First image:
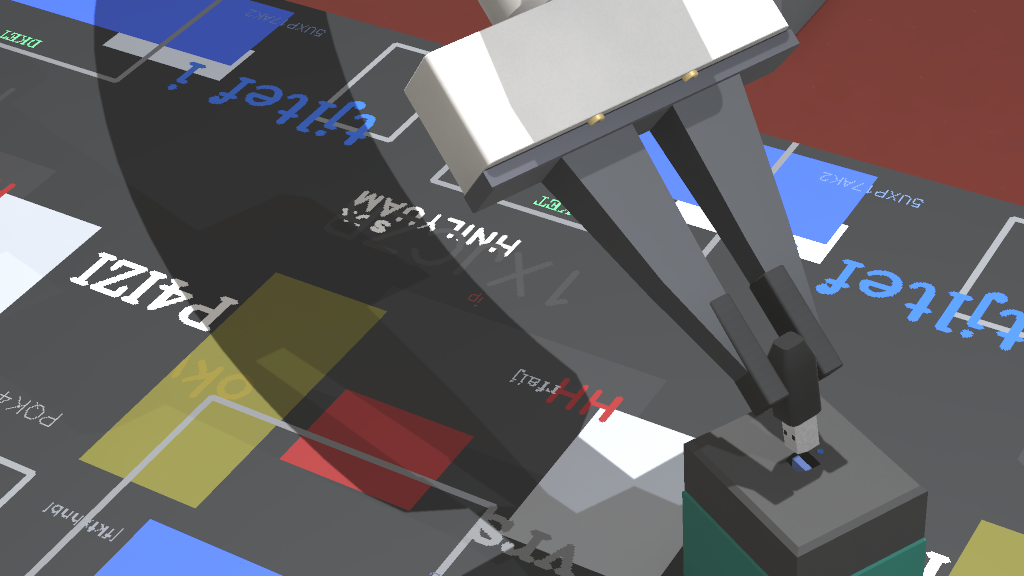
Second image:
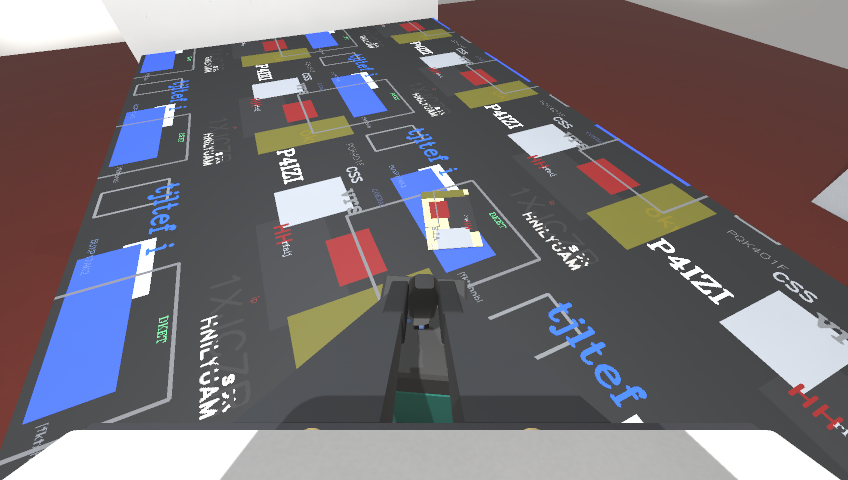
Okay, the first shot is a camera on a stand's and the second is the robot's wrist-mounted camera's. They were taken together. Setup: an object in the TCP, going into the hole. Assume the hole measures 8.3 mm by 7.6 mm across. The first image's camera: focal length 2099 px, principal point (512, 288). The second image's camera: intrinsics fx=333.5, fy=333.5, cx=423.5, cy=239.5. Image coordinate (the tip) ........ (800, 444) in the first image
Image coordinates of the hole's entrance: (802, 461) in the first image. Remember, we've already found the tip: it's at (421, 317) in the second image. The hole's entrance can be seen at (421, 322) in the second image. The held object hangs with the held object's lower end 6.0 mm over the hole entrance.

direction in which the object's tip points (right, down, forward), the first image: [0.17, 0.81, 0.56]
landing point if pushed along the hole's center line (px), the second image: (421, 323)
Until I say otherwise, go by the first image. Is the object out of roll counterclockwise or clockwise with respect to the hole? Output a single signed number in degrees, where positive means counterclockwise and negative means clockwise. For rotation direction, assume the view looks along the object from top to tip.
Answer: 4
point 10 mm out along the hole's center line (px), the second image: (421, 312)
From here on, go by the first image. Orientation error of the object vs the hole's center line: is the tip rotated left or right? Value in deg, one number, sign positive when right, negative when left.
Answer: 7
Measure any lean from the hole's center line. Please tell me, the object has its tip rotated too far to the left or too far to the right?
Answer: Too far to the right.
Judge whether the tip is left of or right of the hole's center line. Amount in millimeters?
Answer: left, 0.5 mm
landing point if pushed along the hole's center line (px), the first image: (800, 459)
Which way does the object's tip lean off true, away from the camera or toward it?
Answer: Toward
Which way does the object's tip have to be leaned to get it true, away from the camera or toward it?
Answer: Away
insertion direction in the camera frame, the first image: [0.06, 0.77, 0.63]
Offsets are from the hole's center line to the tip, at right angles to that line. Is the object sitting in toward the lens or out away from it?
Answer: out
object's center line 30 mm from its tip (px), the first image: (791, 362)
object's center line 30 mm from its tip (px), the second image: (423, 290)
